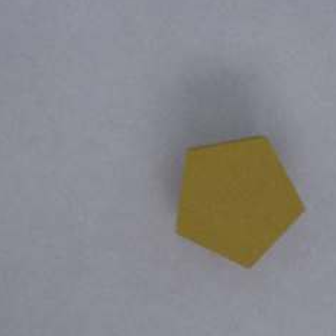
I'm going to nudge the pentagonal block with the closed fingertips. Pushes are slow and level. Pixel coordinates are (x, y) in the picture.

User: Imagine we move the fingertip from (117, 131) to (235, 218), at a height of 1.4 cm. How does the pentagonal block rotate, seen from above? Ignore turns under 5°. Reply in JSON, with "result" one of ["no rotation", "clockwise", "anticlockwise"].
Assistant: {"result": "anticlockwise"}
